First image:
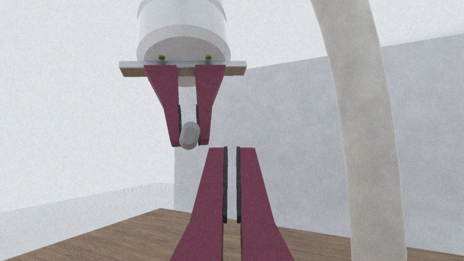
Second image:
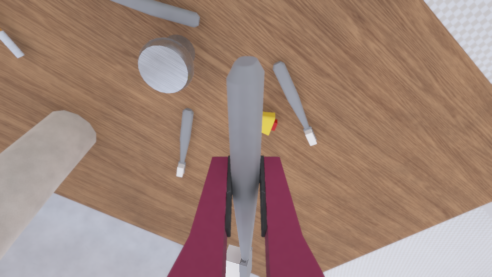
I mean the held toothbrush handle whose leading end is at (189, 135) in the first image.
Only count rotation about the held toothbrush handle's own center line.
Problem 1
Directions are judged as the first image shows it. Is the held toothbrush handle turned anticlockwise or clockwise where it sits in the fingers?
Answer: clockwise

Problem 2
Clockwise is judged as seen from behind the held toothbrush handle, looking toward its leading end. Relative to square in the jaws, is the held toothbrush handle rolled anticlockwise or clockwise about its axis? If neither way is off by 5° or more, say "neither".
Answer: anticlockwise

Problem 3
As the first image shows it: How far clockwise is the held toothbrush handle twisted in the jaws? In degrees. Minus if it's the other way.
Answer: 16
